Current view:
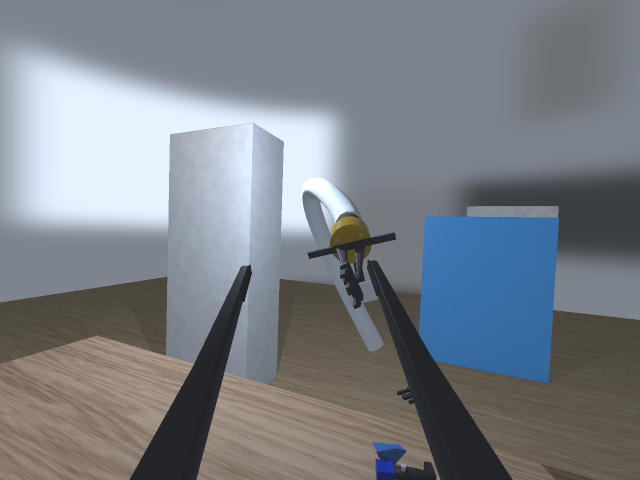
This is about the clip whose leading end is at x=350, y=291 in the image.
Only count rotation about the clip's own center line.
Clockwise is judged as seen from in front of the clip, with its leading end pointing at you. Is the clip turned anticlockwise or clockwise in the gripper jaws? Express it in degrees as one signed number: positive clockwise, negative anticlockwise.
-11
